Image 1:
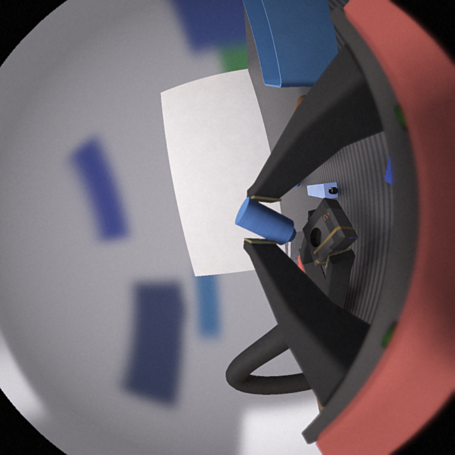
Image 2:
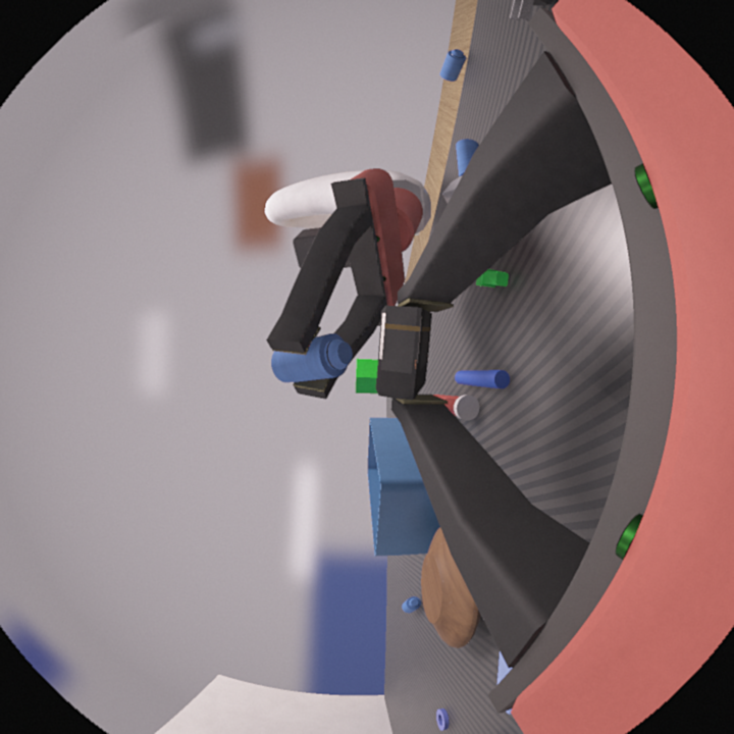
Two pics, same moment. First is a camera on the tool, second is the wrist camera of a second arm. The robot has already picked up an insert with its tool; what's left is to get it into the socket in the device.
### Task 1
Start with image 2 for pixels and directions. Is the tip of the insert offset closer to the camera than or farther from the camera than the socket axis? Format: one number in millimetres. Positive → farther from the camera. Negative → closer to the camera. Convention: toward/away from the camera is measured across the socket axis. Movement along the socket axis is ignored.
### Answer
-5
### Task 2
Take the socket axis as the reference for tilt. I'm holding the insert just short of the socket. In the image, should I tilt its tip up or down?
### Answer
Down
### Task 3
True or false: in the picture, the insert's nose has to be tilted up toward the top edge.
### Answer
False
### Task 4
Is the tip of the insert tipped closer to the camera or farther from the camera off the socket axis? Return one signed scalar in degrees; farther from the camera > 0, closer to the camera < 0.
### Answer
-16
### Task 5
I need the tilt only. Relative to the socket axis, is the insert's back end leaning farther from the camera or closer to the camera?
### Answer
Farther
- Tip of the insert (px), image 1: x=291, y=235
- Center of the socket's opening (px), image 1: x=315, y=237
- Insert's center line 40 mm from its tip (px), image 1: x=243, y=211
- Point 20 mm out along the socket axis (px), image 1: x=293, y=236
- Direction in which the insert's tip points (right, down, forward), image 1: [0.90, 0.41, 0.16]
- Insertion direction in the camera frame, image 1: [0.99, 0.06, 0.15]
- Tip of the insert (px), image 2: x=345, y=353
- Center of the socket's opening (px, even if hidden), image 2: x=386, y=345
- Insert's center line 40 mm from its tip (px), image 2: x=288, y=363
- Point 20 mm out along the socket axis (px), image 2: x=344, y=341
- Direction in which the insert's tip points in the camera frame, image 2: [0.81, -0.11, -0.57]
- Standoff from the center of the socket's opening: 17 mm
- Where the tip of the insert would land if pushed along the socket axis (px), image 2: x=382, y=357
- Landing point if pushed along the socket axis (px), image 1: x=310, y=236
